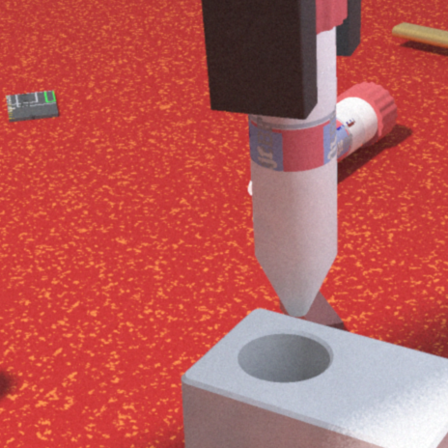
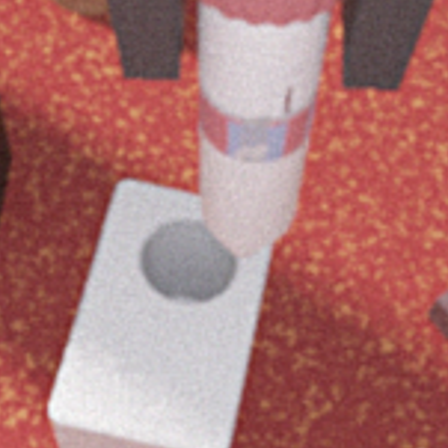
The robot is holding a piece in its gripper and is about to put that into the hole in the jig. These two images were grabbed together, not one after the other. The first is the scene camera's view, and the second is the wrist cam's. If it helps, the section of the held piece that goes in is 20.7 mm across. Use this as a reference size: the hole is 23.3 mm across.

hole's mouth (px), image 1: (283, 355)
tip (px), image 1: (297, 311)
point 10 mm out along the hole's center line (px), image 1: (283, 321)
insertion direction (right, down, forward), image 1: [0.08, 0.89, 0.45]
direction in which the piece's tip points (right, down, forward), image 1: [0.11, 0.85, 0.51]
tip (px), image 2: (244, 248)
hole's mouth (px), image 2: (189, 258)
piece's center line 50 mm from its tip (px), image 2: (256, 105)
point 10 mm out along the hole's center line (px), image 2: (191, 236)
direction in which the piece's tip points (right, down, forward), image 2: [-0.01, 0.35, 0.94]
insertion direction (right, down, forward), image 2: [-0.09, 0.35, 0.93]
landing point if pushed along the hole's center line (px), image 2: (241, 261)
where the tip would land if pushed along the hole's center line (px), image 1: (297, 330)

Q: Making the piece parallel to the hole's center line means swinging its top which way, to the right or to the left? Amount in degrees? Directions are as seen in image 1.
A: right, 1°

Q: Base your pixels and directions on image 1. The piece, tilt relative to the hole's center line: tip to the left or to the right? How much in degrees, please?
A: right, 1°

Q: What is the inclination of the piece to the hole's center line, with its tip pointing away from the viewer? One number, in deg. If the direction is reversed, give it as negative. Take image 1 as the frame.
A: +4

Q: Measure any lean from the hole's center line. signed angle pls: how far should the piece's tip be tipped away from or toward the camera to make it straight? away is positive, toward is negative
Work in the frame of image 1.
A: -4°

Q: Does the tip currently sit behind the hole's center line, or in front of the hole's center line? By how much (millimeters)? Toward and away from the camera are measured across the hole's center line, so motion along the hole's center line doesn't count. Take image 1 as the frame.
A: behind, 12.0 mm

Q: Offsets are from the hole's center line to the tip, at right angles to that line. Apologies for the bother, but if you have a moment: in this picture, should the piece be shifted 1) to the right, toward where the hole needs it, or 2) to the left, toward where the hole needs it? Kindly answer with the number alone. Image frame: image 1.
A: 2
